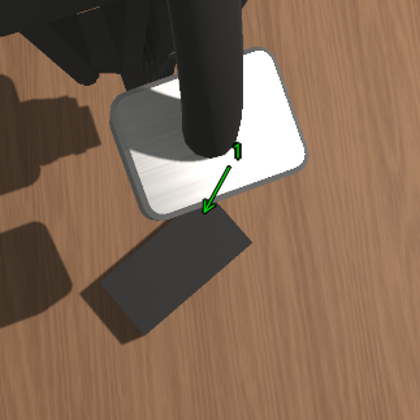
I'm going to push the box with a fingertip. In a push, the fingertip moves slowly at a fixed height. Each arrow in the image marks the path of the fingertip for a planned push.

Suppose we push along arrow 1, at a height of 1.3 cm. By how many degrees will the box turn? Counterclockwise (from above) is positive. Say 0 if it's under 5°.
0
